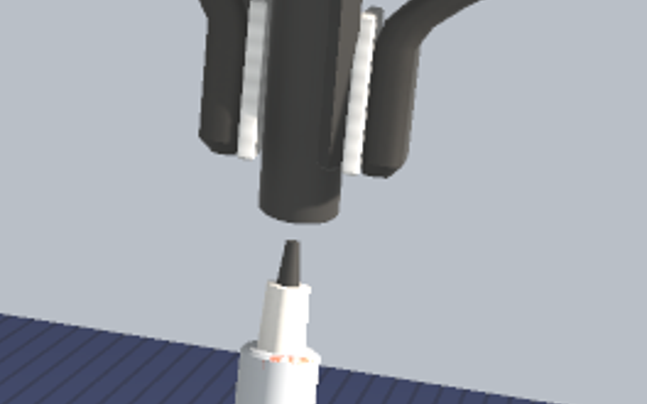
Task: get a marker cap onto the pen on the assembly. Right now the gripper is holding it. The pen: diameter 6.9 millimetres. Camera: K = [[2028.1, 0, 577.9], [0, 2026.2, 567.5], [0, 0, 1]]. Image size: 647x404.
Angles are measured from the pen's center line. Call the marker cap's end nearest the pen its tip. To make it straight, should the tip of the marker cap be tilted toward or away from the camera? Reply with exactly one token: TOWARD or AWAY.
TOWARD

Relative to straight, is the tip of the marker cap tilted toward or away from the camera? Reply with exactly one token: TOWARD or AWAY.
AWAY

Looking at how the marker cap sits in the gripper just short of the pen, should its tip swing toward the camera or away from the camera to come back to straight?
Its tip should swing 12° toward the camera.

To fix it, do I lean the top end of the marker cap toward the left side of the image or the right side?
Right side

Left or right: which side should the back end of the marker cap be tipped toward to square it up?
Right
